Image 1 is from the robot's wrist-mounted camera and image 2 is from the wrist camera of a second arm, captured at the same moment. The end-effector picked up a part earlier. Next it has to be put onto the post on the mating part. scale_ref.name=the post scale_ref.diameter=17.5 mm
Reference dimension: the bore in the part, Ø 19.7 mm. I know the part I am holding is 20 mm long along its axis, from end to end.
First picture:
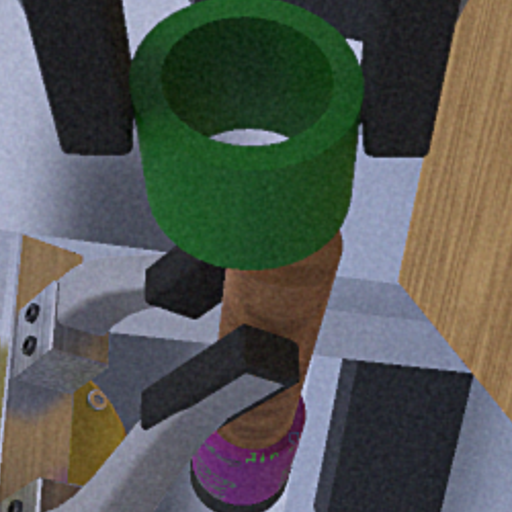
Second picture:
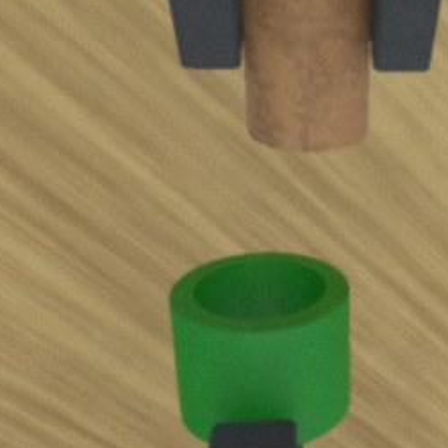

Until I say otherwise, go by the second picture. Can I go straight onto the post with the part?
No. Swing the part's back end 6° farther from the camera, pivoting on its leading end. Shift the part 7.5 mm right and 7.4 mm farther from the camera. Then guide it straight on.
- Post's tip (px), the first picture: (287, 239)
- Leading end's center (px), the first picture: (250, 187)
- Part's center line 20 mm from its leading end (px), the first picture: (248, 78)
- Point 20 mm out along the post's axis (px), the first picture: (303, 159)
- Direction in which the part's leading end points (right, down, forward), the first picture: [-0.12, 0.47, 0.87]
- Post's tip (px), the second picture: (308, 128)
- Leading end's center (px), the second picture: (260, 288)
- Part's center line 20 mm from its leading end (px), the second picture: (266, 400)
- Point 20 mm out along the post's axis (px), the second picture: (309, 246)
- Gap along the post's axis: 22.6 mm
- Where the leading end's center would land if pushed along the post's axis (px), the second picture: (254, 149)
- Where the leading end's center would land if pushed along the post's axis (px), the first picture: (238, 277)
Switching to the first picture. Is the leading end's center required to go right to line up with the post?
Yes
